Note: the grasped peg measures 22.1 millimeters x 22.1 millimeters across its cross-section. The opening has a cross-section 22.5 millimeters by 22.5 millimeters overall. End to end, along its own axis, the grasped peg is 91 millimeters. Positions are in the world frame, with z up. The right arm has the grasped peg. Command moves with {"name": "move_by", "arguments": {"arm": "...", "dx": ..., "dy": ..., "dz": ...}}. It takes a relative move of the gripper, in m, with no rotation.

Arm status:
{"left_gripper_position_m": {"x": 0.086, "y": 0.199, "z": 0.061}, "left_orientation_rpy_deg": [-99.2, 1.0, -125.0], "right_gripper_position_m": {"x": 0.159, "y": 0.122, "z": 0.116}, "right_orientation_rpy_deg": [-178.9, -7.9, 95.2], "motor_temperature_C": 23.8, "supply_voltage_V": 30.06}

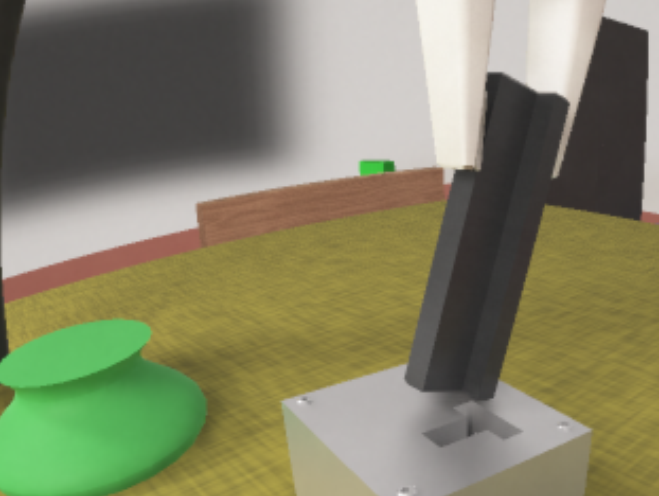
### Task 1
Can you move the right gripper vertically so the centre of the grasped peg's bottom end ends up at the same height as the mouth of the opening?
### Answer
{"name": "move_by", "arguments": {"arm": "right", "dx": 0.000, "dy": 0.000, "dz": -0.003}}
